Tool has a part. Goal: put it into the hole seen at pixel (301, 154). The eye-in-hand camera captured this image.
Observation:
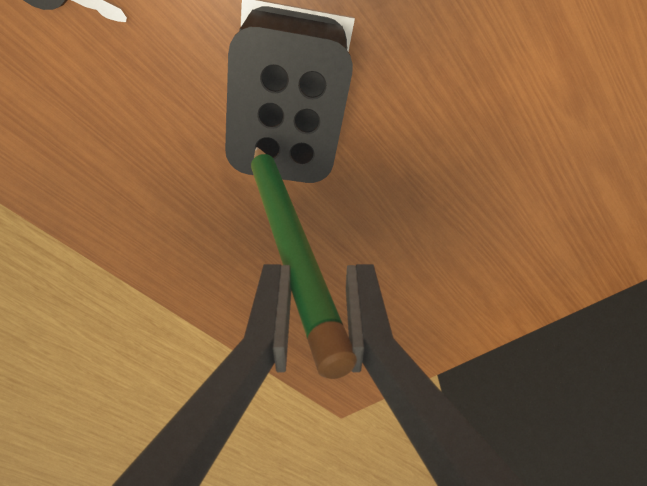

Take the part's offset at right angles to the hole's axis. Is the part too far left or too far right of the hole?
left

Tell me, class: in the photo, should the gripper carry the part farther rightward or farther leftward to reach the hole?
It should carry it farther rightward.

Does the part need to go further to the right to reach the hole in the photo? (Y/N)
Y

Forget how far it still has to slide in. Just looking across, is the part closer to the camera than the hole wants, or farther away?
closer

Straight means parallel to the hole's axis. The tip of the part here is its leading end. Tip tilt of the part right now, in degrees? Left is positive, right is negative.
+16°

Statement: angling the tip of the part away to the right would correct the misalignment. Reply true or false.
true

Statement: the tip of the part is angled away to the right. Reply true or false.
false
